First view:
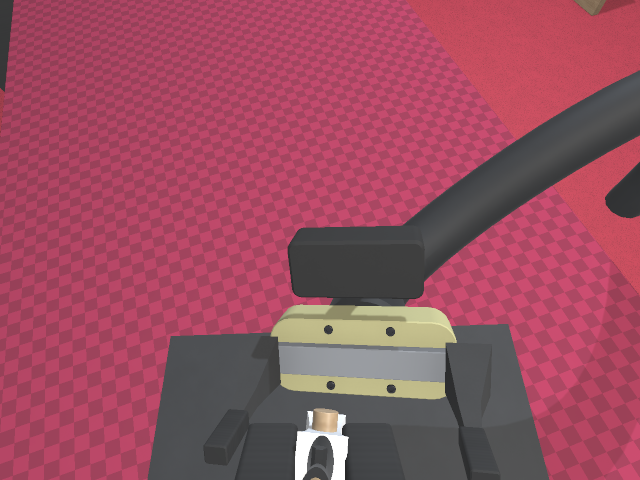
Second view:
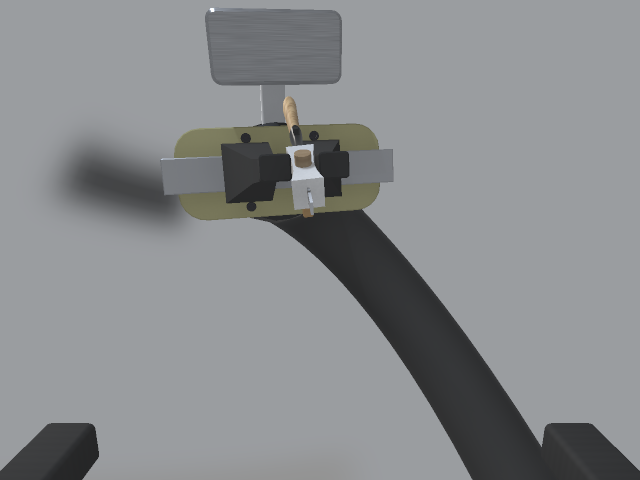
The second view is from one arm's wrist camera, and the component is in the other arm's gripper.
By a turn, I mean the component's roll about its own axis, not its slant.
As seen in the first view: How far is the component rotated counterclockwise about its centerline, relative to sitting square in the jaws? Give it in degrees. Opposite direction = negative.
-5

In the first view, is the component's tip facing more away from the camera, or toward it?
away
